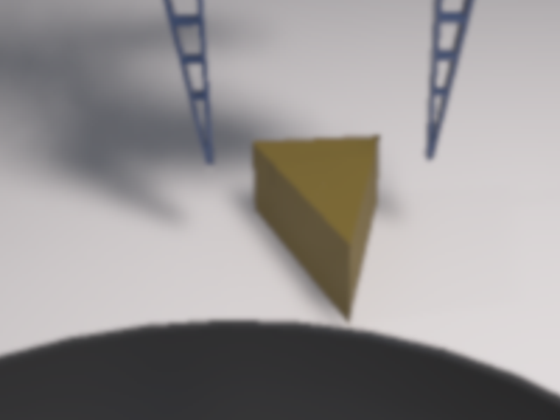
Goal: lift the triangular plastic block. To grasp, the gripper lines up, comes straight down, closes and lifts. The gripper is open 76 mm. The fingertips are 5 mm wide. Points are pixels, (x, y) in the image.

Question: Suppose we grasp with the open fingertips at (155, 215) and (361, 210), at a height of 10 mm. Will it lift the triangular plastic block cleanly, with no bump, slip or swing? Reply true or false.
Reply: false
